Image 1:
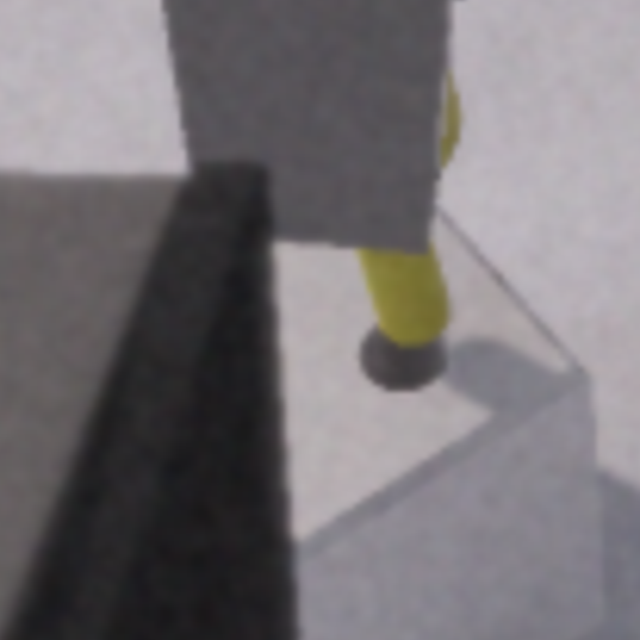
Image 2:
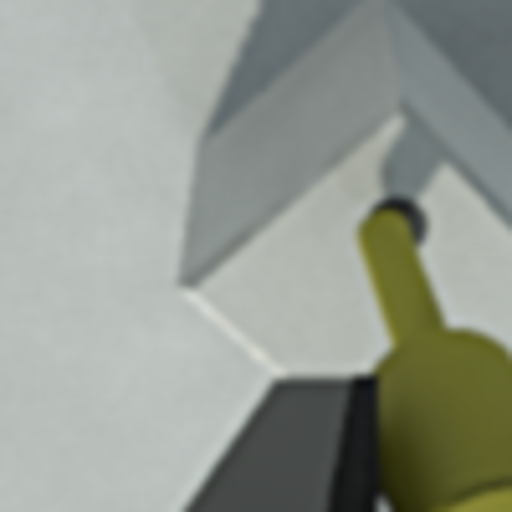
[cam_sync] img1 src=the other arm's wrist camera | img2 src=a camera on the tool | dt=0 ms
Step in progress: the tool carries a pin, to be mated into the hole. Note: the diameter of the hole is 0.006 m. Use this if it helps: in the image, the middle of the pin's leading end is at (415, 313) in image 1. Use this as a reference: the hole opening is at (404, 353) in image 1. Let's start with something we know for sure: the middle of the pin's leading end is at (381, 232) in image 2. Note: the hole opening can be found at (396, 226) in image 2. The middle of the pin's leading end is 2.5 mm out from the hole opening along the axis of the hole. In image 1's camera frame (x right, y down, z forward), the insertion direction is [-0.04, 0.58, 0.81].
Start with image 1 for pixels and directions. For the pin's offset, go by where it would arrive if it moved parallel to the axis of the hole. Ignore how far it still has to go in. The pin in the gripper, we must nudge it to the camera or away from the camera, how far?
To the camera, 1.4 mm.

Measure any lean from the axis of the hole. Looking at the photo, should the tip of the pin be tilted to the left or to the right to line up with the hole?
To the left.

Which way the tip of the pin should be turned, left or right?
It should be turned to the left.
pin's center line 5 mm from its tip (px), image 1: (404, 279)
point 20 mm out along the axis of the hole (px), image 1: (384, 181)
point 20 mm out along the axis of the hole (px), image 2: (412, 334)
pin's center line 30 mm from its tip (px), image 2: (453, 428)
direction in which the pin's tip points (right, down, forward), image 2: [-0.22, -0.55, 0.81]
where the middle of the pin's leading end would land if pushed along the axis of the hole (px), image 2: (380, 220)
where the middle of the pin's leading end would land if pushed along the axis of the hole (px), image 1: (417, 334)
